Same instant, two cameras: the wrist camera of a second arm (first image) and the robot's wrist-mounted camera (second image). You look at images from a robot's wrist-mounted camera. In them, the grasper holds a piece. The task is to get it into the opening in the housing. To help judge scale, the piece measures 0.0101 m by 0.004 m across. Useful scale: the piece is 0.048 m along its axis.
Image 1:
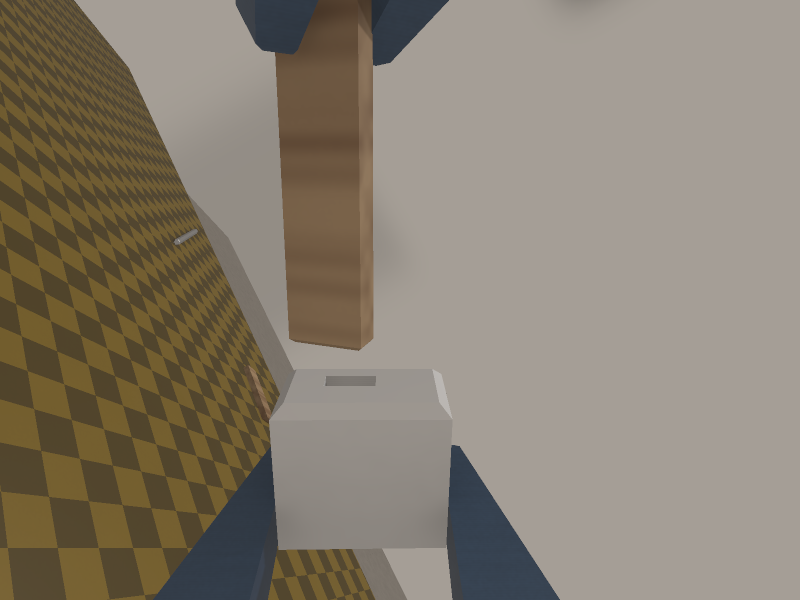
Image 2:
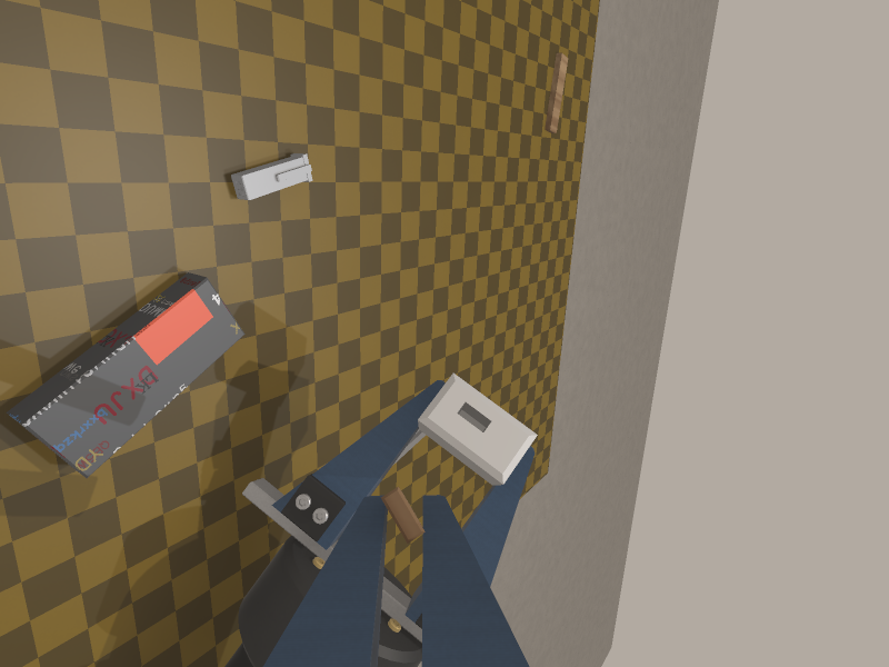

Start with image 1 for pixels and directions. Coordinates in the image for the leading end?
x=331, y=342
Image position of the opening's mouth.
x=350, y=380
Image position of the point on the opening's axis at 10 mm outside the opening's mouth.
x=349, y=337
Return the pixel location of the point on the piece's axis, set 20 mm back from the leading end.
x=327, y=184
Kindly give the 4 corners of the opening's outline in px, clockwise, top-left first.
x=326, y=376, x=376, y=375, x=375, y=386, x=323, y=386
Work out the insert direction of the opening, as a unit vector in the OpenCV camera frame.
[-0.01, 0.95, 0.30]
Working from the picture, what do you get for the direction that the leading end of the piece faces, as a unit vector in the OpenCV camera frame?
[-0.01, 0.97, 0.26]
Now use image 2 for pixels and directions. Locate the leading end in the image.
x=405, y=512
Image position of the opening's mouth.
x=474, y=417
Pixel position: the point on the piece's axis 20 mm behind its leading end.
x=404, y=513
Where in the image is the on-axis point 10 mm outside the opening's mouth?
x=477, y=413
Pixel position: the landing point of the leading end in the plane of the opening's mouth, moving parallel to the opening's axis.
x=408, y=509
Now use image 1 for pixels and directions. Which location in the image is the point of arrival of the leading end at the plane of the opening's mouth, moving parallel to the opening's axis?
x=336, y=495
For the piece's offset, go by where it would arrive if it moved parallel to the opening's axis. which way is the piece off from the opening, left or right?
left
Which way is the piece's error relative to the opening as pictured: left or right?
Left
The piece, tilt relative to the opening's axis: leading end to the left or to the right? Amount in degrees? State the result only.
0 deg
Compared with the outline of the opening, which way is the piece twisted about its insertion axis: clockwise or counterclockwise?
It's twisted clockwise.
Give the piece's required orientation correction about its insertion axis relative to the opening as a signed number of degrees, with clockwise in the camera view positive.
-21°
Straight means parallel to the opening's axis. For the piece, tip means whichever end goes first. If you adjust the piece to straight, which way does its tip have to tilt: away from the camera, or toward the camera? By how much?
Away from the camera, 2 degrees
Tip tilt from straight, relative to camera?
2° toward the camera.
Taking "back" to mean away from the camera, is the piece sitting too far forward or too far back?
too far forward
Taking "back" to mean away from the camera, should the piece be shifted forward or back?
back
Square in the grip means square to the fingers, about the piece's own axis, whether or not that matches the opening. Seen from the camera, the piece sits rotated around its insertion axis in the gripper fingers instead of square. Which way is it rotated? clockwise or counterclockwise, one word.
counterclockwise
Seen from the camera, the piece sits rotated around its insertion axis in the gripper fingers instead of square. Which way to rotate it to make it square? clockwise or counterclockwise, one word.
clockwise
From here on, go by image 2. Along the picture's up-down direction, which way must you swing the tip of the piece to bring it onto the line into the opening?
Upward
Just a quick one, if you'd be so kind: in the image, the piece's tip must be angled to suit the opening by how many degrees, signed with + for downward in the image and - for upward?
-2°
